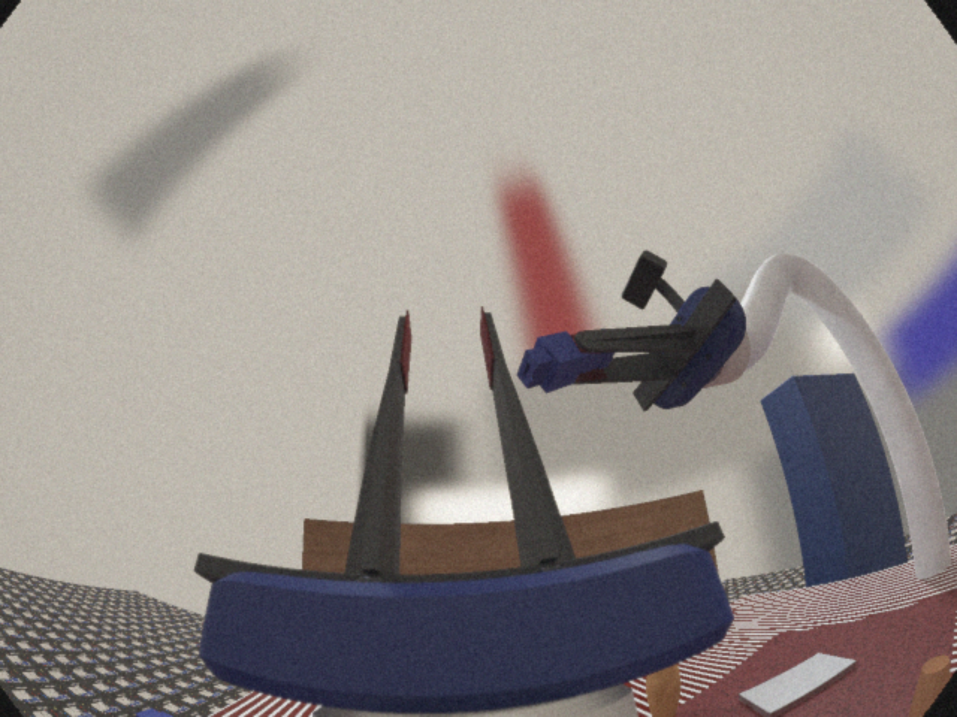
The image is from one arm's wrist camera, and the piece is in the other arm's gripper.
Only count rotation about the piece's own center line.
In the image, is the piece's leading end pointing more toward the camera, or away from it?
toward
